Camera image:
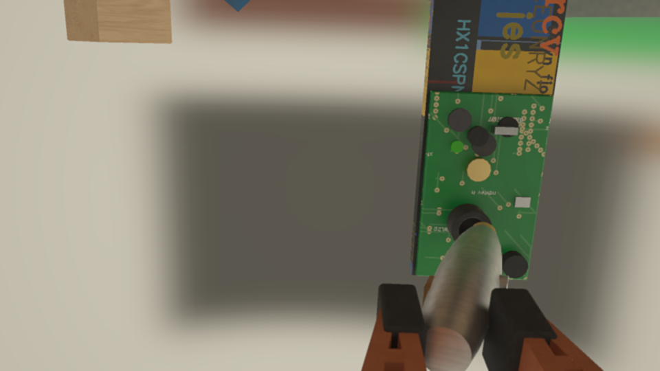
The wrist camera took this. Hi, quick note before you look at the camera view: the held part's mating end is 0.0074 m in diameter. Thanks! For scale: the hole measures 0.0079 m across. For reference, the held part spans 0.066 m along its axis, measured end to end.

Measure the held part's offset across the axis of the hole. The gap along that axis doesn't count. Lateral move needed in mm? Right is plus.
-1.4 mm
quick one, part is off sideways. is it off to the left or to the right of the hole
to the right
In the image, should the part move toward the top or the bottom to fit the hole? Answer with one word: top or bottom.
bottom
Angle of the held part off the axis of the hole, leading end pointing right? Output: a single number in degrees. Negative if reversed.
20
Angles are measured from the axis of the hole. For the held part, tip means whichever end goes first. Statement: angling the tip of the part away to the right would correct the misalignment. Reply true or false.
false
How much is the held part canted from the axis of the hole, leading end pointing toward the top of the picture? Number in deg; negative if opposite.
-1
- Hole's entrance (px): (472, 230)
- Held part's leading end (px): (483, 234)
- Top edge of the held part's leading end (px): (484, 221)
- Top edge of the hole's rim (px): (473, 218)
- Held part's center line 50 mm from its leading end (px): (457, 310)
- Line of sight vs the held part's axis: 19 degrees
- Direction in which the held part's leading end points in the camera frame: [0.37, -0.23, 0.90]
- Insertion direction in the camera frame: [0.02, -0.26, 0.96]
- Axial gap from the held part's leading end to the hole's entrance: 7.0 mm
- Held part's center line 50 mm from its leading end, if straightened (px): (549, 323)
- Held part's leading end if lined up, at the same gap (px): (478, 238)
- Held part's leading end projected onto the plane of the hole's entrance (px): (477, 225)
